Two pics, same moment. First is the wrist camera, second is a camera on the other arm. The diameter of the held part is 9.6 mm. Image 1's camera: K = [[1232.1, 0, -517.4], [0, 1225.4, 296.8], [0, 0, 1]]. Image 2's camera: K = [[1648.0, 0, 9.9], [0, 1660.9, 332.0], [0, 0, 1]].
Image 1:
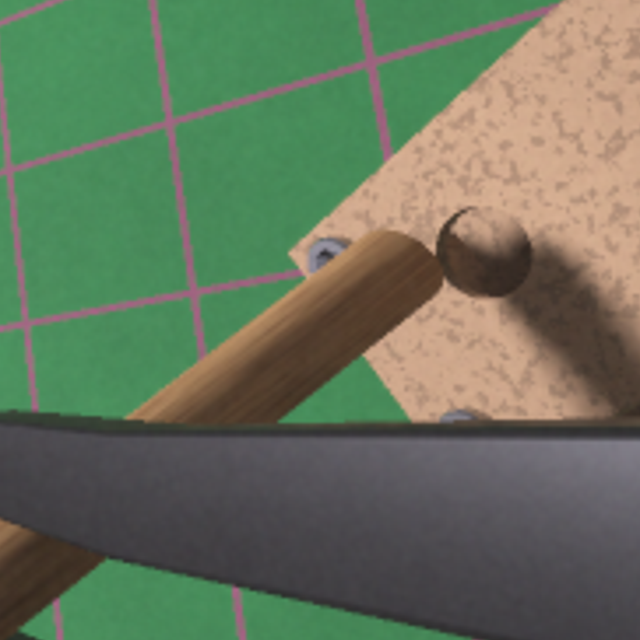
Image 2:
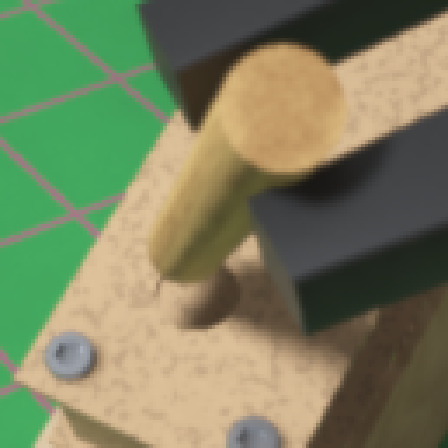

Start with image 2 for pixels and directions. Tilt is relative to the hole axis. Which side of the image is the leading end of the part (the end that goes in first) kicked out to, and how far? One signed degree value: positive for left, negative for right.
7°

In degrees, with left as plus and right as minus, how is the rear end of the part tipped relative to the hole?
-7°

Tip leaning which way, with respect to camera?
Away from the camera.

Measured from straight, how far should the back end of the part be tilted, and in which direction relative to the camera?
23°, away from the camera

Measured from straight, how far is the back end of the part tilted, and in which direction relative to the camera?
23°, toward the camera
